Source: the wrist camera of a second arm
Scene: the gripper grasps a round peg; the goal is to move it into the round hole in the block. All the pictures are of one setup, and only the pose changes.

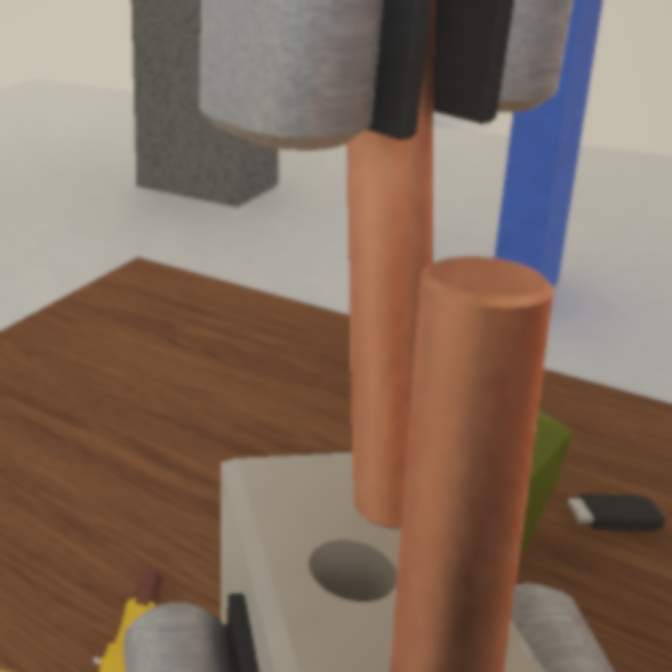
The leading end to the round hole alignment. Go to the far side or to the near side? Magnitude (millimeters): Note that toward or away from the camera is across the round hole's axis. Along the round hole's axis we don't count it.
near side, 1.7 mm
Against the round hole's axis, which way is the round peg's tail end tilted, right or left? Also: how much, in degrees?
left, 4°
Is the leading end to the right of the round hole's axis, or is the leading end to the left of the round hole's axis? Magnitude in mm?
right, 3.0 mm

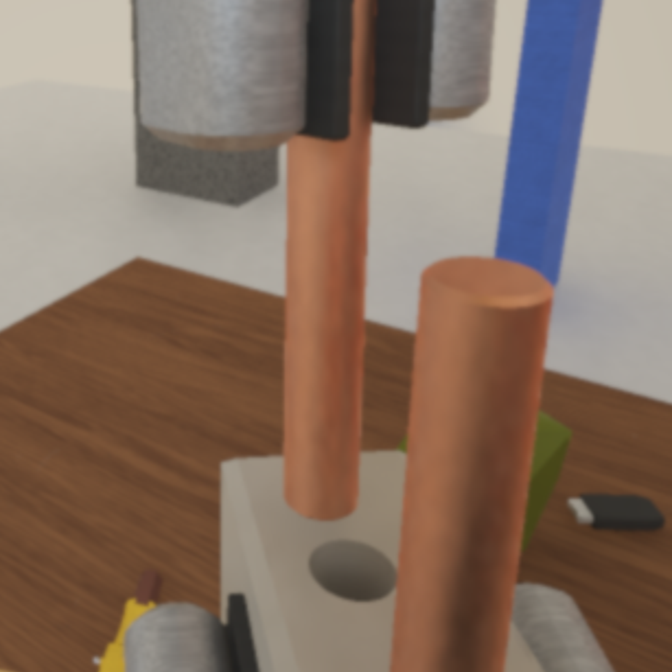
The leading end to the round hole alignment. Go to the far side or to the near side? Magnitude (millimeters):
near side, 2.9 mm
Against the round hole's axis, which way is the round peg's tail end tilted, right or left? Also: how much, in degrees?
left, 1°
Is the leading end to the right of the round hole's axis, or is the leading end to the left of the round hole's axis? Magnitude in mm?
left, 3.0 mm

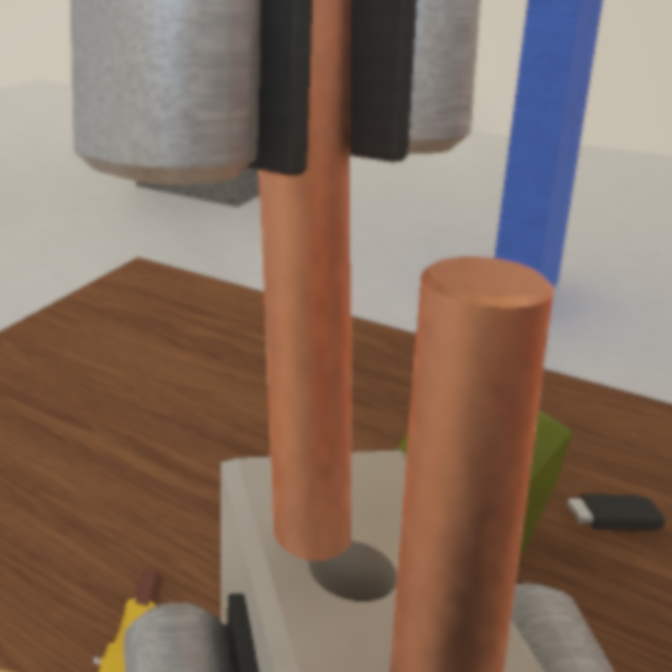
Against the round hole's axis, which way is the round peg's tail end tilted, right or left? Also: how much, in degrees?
left, 3°
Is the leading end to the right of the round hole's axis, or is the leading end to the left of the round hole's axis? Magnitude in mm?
left, 3.5 mm

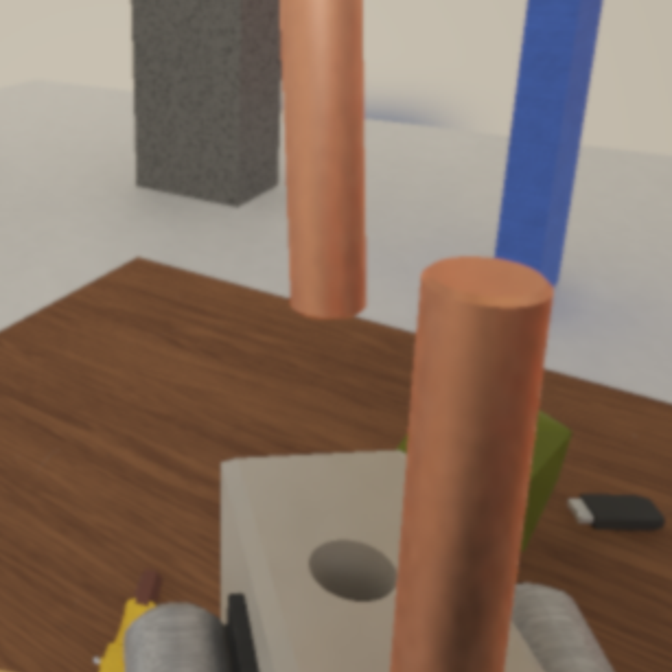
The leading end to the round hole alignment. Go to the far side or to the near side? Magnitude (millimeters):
near side, 6.7 mm
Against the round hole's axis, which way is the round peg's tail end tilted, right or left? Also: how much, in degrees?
left, 4°
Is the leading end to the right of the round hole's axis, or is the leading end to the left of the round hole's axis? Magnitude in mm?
left, 3.1 mm

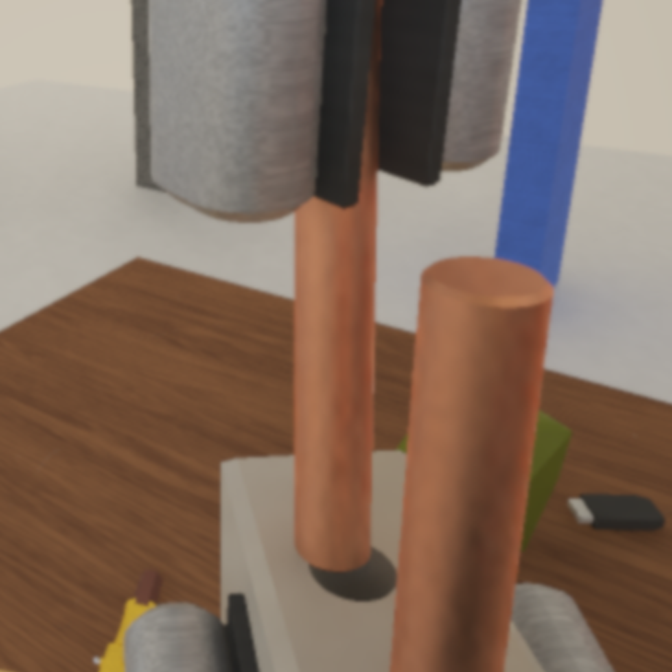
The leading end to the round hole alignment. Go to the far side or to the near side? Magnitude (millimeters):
near side, 1.4 mm
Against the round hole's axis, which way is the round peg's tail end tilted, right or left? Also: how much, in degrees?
left, 2°
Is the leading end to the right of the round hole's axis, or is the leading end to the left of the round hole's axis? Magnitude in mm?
left, 1.8 mm

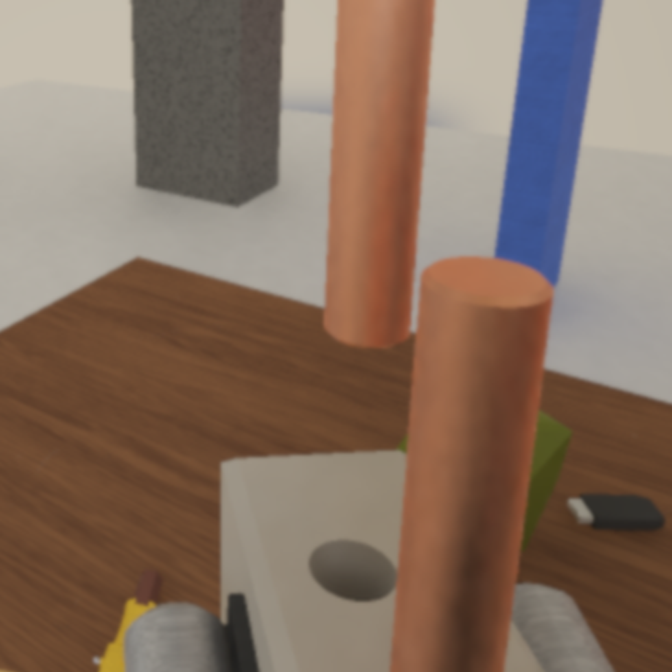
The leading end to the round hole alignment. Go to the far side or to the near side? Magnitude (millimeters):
0.0 mm
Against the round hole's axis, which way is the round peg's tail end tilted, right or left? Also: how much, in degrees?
0°
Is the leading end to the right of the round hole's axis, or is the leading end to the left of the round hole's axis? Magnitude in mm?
0.0 mm

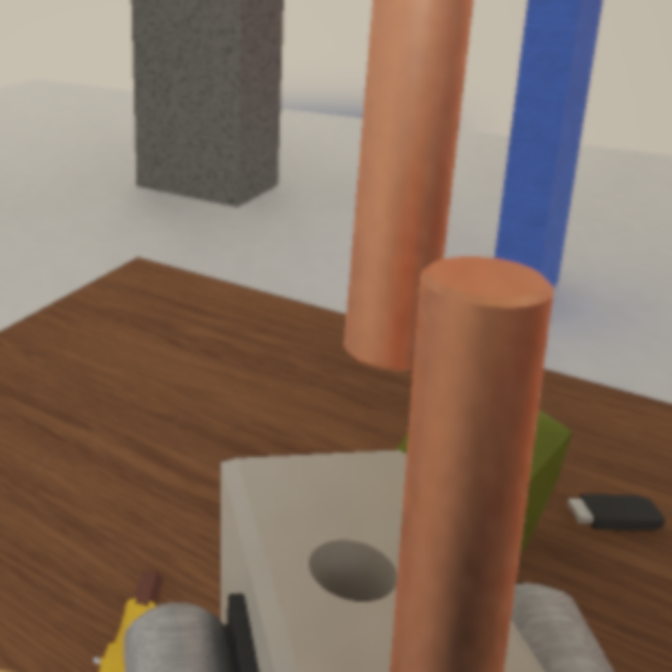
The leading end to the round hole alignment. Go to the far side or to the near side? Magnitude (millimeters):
far side, 1.4 mm
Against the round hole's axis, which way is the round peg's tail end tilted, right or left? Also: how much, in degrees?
right, 2°
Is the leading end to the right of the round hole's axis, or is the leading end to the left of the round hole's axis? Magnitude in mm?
right, 1.6 mm

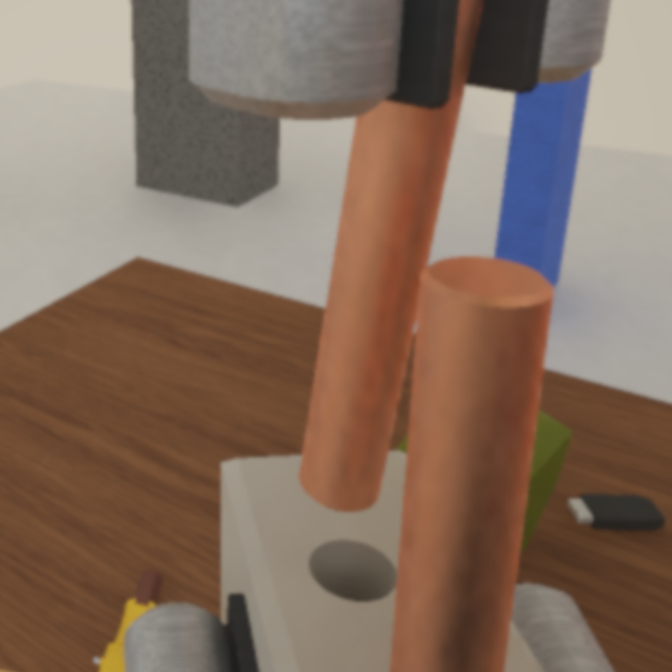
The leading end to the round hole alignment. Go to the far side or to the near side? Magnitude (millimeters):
far side, 0.9 mm
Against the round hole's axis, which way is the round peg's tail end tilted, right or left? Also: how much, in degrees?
right, 6°
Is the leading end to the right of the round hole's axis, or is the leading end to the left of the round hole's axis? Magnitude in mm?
left, 1.5 mm
